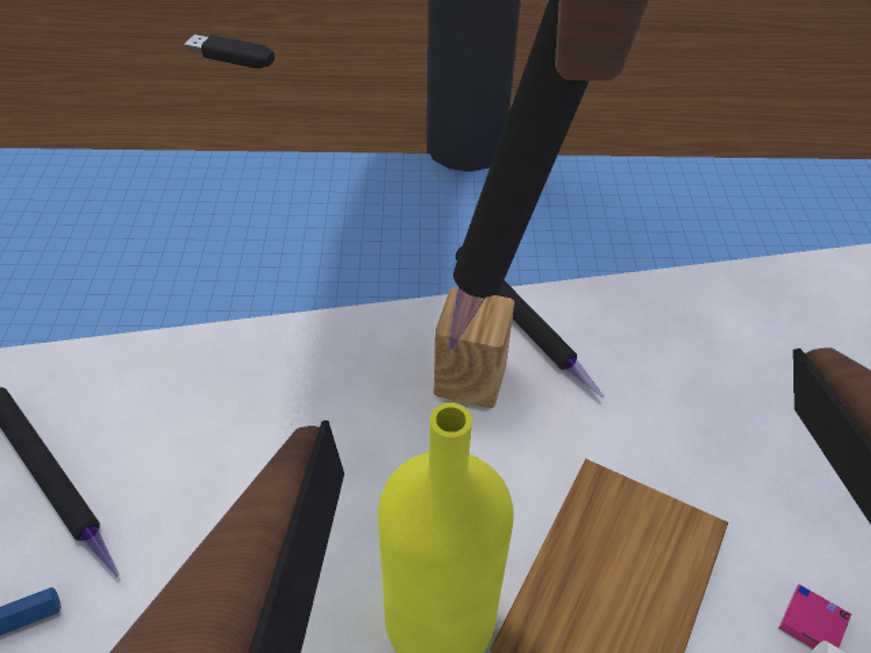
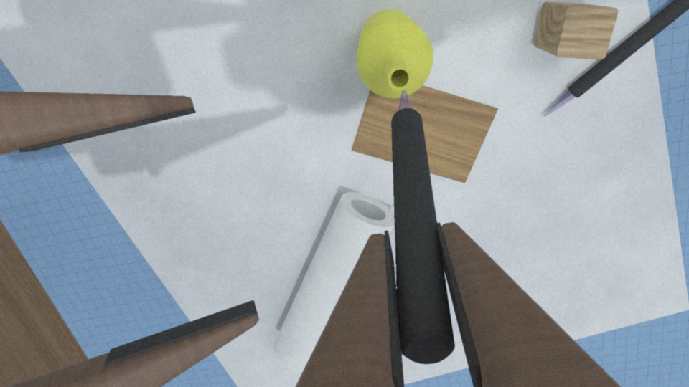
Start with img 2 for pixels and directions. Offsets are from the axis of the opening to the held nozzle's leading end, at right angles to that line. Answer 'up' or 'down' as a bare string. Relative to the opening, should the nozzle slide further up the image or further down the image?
down
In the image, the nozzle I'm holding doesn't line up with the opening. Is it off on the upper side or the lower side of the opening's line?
upper
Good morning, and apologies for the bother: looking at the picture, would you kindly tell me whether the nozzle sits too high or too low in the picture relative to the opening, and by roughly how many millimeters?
Too high, by 0.8 mm
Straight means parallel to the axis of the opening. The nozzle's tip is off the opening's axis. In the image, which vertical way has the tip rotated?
Up
